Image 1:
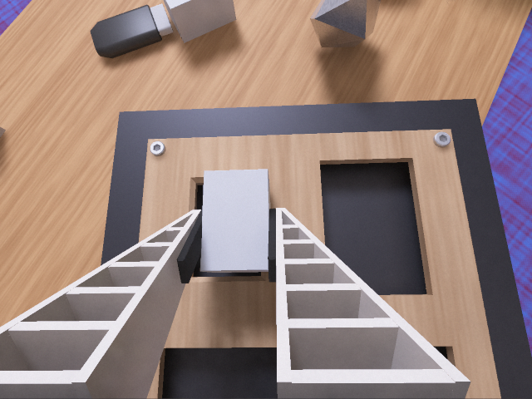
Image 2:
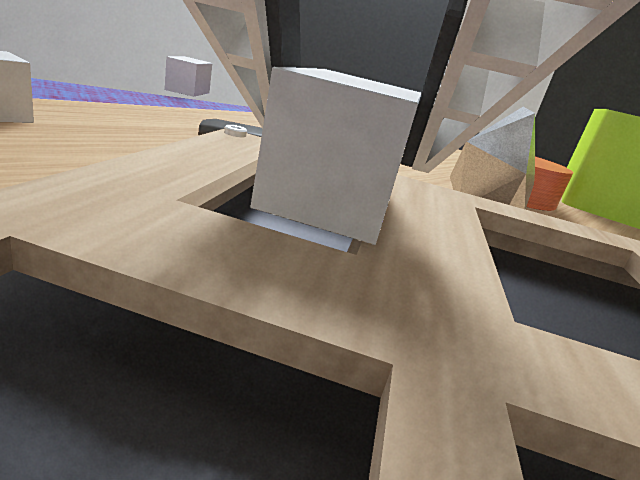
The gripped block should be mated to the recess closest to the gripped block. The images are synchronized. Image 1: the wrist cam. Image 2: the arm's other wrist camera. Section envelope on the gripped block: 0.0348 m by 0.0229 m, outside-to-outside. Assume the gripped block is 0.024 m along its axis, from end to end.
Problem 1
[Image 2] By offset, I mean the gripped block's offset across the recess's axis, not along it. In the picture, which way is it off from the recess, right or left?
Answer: right

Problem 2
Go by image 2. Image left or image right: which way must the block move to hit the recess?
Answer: Image left

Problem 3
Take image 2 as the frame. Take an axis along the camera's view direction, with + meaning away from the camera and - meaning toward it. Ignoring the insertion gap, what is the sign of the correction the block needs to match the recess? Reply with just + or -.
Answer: +
